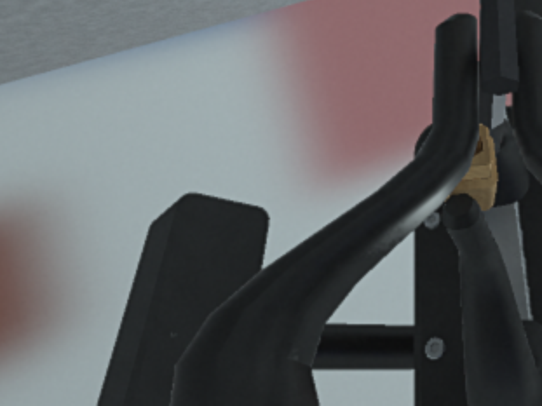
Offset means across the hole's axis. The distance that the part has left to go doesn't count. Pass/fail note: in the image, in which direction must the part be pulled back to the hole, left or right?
Left
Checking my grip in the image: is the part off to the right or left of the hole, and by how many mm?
Right, 3.2 mm
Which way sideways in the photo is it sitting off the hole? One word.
right
